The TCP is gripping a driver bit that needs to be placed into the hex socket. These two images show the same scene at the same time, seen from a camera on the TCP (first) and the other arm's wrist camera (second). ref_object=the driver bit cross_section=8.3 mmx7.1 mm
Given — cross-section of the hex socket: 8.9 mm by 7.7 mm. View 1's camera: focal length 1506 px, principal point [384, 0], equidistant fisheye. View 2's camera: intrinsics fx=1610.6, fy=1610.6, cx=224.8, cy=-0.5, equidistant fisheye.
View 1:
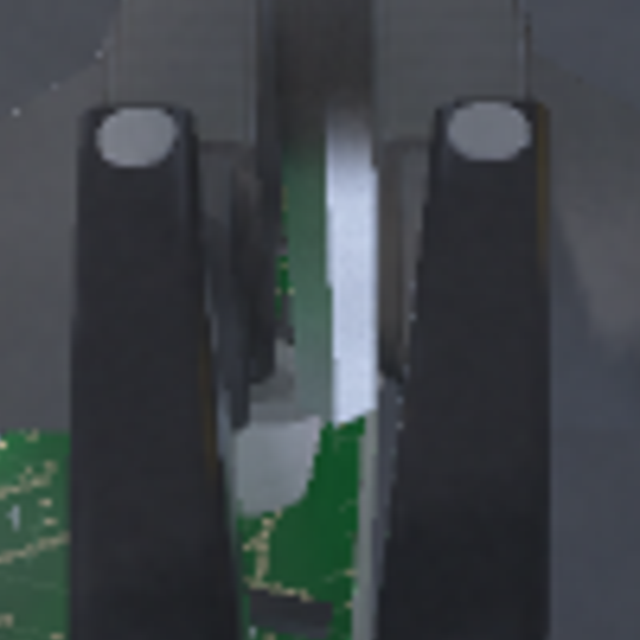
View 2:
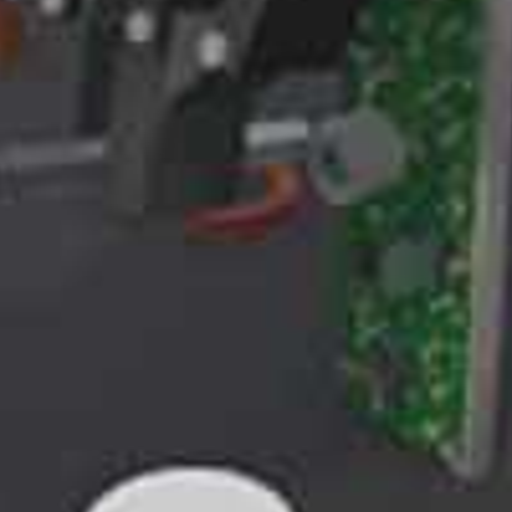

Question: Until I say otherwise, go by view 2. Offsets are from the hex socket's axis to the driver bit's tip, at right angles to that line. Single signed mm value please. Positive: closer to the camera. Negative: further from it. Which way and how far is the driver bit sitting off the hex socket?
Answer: -5.6
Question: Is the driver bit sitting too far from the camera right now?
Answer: Yes
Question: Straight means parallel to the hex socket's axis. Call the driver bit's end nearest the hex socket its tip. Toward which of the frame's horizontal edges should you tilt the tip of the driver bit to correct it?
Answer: Toward the top edge
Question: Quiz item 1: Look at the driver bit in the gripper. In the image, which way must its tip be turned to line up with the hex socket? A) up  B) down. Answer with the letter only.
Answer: A
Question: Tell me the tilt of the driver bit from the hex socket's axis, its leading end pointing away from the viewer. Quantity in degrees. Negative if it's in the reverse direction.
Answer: 20
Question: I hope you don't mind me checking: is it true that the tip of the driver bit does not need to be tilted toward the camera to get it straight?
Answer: No
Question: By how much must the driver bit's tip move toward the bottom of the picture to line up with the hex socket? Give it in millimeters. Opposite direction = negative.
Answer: 6.0
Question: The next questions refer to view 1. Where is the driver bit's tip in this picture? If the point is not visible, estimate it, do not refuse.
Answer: [337, 393]
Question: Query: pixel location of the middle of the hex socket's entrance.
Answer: [253, 377]
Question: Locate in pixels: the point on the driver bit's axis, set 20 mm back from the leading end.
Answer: [331, 248]
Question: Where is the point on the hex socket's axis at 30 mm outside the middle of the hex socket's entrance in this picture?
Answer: [316, 96]
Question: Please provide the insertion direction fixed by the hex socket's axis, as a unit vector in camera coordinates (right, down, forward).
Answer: [-0.22, 0.92, 0.33]
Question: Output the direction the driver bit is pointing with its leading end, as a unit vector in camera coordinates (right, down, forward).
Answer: [0.00, 0.80, 0.60]
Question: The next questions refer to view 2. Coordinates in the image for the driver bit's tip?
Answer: [299, 141]
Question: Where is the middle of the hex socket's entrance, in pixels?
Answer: [331, 165]
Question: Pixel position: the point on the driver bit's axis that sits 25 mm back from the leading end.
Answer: [206, 152]
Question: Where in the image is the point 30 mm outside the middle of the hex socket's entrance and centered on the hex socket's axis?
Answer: [190, 216]
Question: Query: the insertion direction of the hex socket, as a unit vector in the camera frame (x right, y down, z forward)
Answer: [0.83, -0.24, 0.50]
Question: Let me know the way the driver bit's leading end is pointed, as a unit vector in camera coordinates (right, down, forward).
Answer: [0.67, -0.01, 0.74]
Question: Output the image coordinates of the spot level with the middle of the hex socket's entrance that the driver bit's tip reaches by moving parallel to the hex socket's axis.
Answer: [305, 139]
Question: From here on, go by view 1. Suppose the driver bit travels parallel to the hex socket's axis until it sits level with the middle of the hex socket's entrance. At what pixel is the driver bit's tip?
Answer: [334, 405]
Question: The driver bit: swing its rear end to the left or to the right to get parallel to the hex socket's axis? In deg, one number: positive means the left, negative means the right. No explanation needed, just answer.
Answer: -11
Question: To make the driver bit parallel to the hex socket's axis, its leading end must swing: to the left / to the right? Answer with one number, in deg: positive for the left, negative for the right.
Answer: 11
